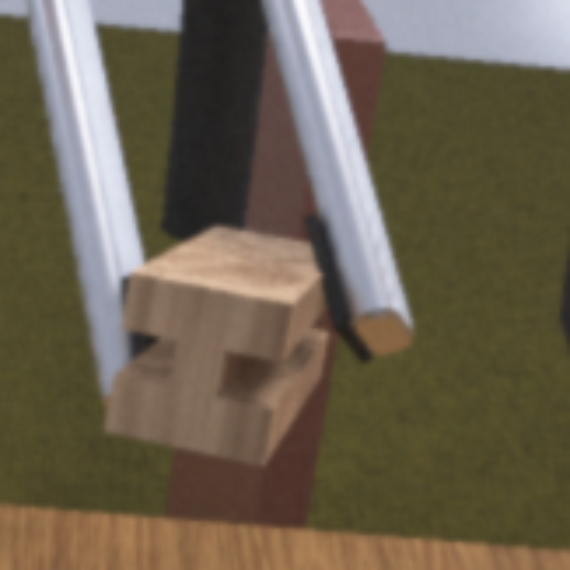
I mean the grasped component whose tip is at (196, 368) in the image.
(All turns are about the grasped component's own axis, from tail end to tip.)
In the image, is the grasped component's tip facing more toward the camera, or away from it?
Toward
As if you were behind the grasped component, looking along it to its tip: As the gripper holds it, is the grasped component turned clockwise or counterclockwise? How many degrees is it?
Counterclockwise, 29 deg
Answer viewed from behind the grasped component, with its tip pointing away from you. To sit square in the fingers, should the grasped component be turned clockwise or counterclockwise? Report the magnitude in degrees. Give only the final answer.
Clockwise, 29 deg
